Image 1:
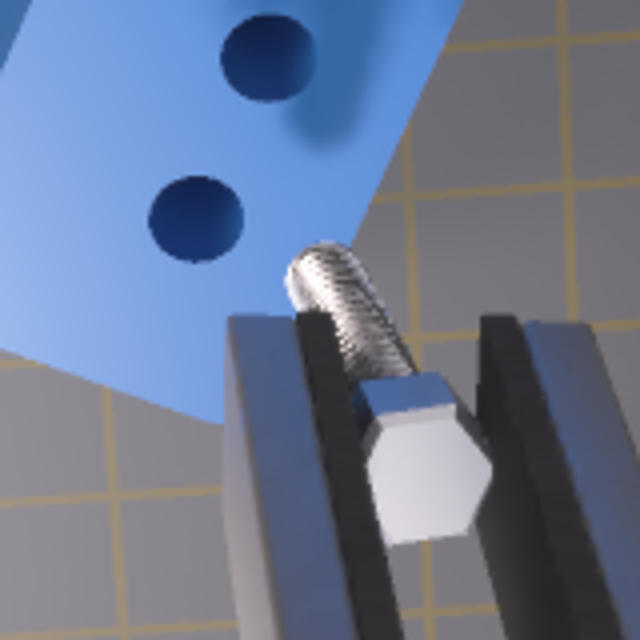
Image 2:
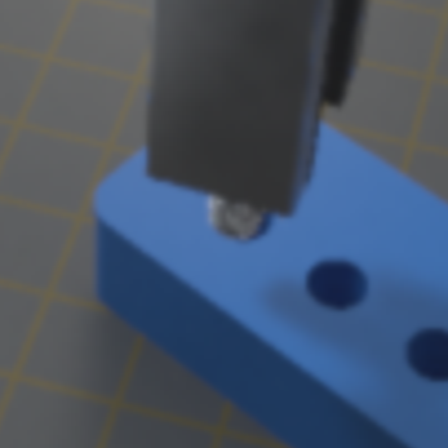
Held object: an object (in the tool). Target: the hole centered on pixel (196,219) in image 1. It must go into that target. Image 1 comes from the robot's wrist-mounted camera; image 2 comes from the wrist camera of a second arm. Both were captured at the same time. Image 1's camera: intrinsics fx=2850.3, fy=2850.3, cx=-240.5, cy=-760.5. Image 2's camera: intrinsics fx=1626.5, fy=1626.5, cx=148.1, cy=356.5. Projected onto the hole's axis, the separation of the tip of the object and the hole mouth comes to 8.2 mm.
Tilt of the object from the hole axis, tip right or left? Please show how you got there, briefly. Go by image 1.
Tip at [324, 275]
20 mm back along its center line: [416, 463]
If it were straight, that would be at [385, 478]
The difference has a component of 34.0 px right
At about 18.26 px/mm, that's 34.0 / 18.26 = 1.9 mm
Its rear end leans asin(1.9 / 20) = 5° that way, so its tip points left
=> Left
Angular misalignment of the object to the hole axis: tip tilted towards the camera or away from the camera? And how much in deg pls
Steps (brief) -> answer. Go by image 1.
Tip at [324, 275]
20 mm back along its center line: [416, 463]
If it were straight, that would be at [385, 478]
The difference has a component of 7.0 px towards the camera
At about 16.19 px/mm, that's 7.0 / 16.19 = 0.4 mm
Its rear end leans asin(0.4 / 20) = 1° that way, so its tip points away from the camera
=> Away, 1 deg
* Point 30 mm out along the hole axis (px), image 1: [264, 515]
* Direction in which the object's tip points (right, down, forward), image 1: [-0.06, -0.16, 0.99]
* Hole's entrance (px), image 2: [242, 216]
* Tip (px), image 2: [235, 218]
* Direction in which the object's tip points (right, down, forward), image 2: [-0.04, 0.48, 0.88]
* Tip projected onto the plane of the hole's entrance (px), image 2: [229, 270]
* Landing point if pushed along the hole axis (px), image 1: [303, 205]
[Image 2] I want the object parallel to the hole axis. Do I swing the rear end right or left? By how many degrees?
Left, 1 deg
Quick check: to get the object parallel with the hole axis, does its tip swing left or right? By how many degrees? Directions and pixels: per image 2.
Right, 1 deg
